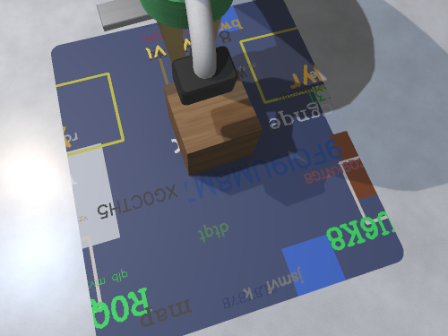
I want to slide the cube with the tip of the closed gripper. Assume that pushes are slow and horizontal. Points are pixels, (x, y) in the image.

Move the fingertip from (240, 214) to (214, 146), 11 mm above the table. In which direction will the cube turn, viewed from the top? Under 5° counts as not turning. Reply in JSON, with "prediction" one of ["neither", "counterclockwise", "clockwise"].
{"prediction": "neither"}
